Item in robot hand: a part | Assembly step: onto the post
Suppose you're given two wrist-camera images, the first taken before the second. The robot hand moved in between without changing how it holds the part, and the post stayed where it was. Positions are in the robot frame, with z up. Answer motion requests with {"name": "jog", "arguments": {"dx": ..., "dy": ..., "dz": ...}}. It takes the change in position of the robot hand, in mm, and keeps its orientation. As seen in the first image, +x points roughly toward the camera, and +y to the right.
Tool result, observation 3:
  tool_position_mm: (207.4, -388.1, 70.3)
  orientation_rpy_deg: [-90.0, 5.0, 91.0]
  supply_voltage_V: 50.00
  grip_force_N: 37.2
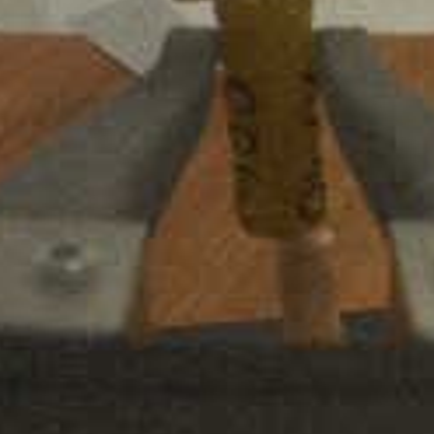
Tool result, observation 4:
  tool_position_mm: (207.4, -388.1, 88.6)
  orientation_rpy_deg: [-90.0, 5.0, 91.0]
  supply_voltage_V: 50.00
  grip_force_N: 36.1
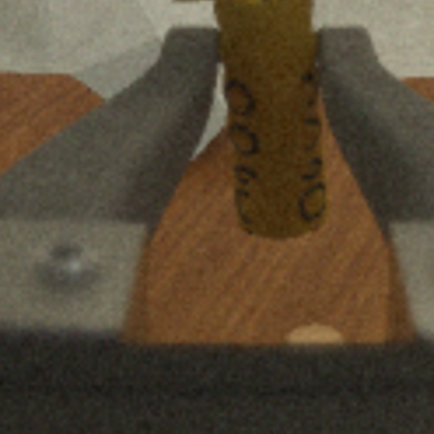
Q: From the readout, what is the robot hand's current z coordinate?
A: 88.6

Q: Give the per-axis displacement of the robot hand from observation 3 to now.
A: (0.0, 0.0, 18.3)

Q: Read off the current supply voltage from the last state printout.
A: 50.00 V

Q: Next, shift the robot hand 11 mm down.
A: {"name": "jog", "arguments": {"dx": 0.0, "dy": 0.0, "dz": -11.0}}
